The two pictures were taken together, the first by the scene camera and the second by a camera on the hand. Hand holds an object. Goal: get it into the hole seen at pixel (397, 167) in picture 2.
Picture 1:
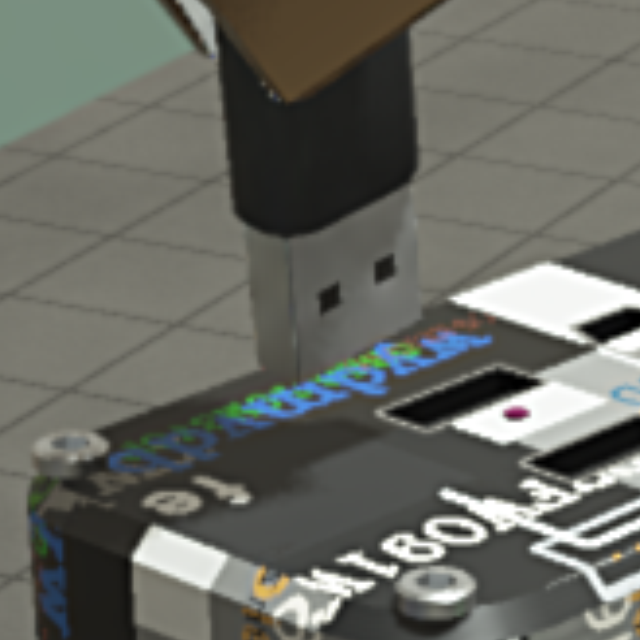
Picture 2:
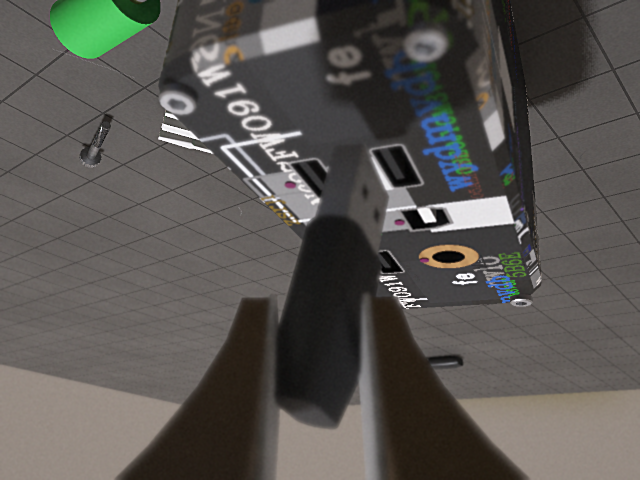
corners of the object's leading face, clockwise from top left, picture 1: [255, 367], [379, 299], [424, 320], [300, 389]
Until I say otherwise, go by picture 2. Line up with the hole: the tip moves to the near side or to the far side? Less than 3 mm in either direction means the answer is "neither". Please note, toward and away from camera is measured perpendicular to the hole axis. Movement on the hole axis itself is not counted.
far side
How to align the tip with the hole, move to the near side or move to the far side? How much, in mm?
12 mm to the far side
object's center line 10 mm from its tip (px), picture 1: [329, 218]
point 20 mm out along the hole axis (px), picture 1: [457, 137]
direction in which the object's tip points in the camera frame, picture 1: [0.00, 0.83, 0.56]
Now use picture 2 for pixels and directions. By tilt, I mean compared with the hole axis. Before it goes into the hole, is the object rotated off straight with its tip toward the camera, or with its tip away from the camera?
It's rotated with its tip away from the camera.
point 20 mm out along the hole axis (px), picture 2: [394, 282]
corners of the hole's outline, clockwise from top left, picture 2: [370, 149], [401, 144], [422, 183], [394, 187]
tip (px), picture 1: [340, 343]
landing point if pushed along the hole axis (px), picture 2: [365, 123]
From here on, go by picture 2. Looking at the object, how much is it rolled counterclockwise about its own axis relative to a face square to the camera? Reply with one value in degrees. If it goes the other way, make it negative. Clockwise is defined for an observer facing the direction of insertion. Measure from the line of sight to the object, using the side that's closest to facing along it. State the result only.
26
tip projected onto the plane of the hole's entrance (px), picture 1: [344, 451]
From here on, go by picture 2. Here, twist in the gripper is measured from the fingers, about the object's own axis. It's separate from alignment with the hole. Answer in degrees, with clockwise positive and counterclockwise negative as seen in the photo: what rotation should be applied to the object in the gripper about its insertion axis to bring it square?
+21°
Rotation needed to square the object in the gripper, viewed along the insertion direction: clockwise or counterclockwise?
Clockwise
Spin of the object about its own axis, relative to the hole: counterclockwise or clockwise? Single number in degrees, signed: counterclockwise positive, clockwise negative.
-1
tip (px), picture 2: [363, 171]
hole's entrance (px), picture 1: [463, 398]
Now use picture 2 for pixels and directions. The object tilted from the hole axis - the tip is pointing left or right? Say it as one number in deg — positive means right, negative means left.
8
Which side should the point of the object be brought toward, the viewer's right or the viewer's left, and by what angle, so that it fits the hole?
The viewer's left, 8°
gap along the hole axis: 8 mm
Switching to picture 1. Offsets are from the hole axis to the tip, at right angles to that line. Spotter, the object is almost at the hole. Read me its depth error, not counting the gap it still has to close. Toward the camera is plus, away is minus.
+10 mm
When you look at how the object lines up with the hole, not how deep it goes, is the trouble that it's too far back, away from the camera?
No
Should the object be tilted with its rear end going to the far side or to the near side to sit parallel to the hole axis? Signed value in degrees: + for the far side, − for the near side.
10
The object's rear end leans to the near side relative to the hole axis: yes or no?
yes
